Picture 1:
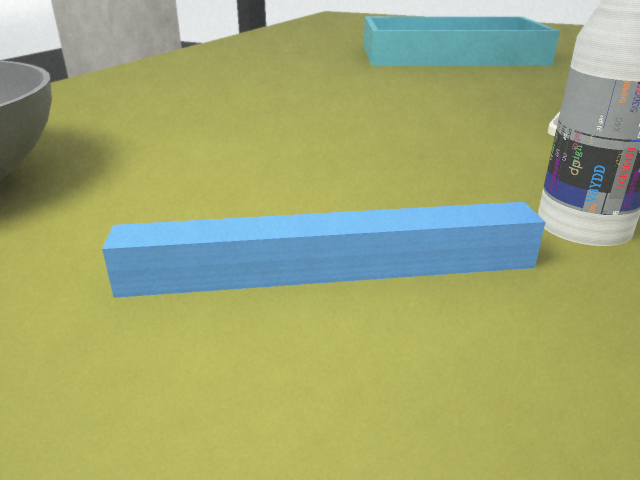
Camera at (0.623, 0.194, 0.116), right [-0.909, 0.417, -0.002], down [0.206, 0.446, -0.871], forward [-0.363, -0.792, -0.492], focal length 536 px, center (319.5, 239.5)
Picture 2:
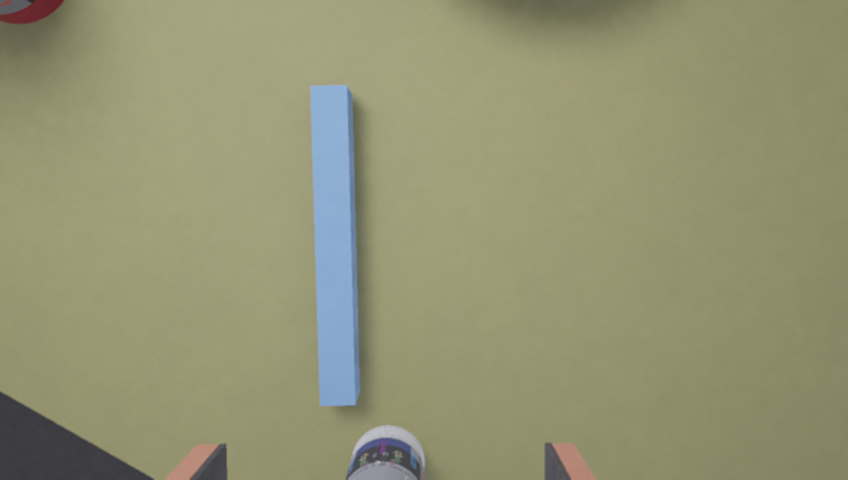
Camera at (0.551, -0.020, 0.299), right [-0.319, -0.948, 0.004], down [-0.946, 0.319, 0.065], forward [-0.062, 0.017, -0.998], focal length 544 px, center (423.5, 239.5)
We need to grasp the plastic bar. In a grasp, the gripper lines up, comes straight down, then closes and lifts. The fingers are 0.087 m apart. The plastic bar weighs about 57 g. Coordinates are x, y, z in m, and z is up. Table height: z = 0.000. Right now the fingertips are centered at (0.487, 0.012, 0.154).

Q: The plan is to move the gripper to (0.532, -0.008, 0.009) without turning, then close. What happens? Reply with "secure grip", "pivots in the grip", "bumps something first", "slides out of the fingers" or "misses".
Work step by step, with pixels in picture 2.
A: Open fingertips: (331, 245) and (494, 245)
Their height above the table: 0.009 m
Way in: a finger hits the plastic bar at (325, 258).
Answer: bumps something first

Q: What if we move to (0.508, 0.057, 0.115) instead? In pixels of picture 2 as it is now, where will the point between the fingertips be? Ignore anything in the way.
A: (251, 392)

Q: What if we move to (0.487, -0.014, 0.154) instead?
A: (475, 434)

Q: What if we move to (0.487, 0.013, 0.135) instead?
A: (388, 434)

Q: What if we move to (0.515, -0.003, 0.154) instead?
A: (404, 348)

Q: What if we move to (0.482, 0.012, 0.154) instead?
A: (391, 479)

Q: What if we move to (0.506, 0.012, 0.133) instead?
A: (369, 373)

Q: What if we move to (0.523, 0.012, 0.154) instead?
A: (342, 341)

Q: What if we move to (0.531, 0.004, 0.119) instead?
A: (374, 285)
